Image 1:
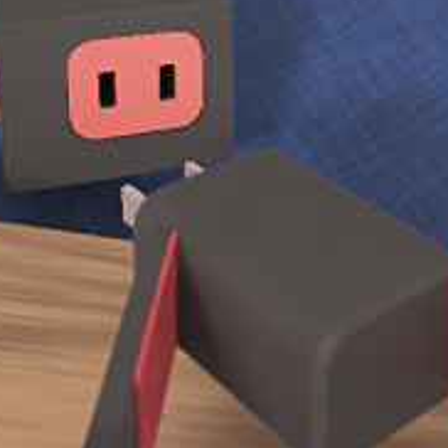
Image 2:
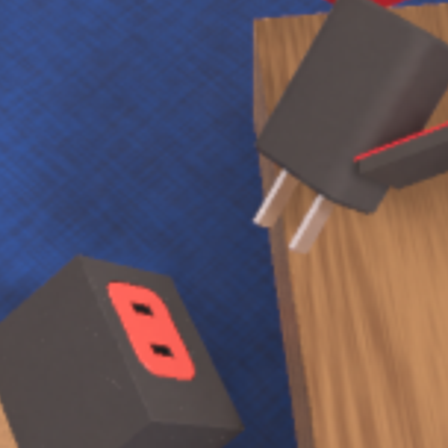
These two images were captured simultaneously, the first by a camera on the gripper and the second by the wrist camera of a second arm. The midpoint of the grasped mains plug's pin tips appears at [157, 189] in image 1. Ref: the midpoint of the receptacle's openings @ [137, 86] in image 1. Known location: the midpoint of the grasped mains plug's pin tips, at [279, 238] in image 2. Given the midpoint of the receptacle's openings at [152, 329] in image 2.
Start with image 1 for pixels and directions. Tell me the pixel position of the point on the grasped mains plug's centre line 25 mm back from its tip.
[242, 250]
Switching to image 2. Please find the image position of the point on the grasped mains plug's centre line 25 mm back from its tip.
[330, 150]
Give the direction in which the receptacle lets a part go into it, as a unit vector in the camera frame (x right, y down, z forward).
[-0.72, 0.63, 0.29]
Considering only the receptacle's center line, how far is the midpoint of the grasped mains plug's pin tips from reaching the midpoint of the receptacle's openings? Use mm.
43.2 mm
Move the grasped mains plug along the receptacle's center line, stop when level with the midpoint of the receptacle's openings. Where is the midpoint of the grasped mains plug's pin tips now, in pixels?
[157, 341]
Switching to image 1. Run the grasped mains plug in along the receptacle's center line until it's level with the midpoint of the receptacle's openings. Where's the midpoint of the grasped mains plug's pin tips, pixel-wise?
[120, 87]
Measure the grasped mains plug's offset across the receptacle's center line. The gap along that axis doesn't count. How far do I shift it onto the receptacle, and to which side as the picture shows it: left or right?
3.4 mm to the right
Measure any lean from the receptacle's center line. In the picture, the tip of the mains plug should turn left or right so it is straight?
right
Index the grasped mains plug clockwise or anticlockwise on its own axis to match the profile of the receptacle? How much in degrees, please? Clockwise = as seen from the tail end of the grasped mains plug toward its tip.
0 deg
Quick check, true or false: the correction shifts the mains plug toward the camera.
False
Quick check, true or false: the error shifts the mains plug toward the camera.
True
